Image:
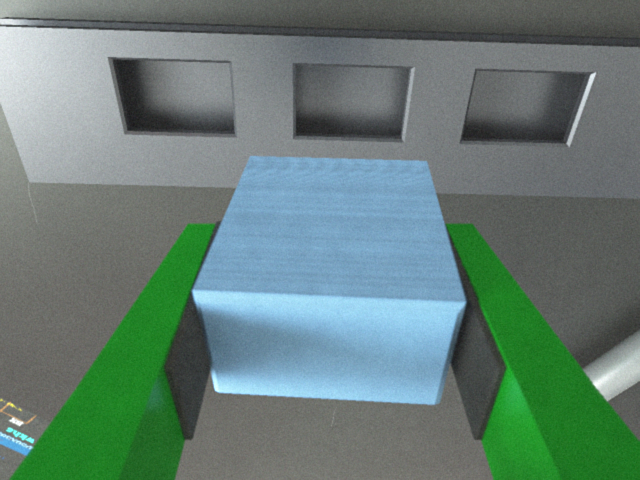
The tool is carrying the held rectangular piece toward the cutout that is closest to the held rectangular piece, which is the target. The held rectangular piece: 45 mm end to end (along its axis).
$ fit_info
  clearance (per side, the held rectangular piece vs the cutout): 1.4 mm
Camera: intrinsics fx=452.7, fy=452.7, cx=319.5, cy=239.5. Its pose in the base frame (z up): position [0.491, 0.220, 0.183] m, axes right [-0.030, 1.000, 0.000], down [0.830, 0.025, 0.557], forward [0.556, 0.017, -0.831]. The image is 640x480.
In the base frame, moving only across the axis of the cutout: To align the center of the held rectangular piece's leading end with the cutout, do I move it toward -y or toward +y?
+y
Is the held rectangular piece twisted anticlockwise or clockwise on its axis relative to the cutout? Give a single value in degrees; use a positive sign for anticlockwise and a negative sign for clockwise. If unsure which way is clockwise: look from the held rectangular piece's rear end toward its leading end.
+2
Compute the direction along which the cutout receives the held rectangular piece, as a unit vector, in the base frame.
[0.00, 0.00, -1.00]
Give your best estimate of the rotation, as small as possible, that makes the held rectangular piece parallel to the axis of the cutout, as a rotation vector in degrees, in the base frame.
[-4, -3, 0]
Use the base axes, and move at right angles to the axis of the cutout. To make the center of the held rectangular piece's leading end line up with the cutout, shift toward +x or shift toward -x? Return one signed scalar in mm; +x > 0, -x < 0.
0
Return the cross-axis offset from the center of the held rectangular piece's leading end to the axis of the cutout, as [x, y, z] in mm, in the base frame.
[-0.3, 7.5, 0.0]
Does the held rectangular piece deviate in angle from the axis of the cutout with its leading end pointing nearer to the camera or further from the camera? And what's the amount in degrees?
2° nearer
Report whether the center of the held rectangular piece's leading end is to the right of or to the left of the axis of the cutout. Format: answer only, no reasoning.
left
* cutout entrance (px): x=351, y=104
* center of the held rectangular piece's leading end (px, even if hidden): x=336, y=201
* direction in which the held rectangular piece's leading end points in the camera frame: [0.07, -0.59, 0.80]
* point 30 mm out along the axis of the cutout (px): x=356, y=134
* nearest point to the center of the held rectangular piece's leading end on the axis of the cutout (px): x=369, y=201
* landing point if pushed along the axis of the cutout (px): x=330, y=104
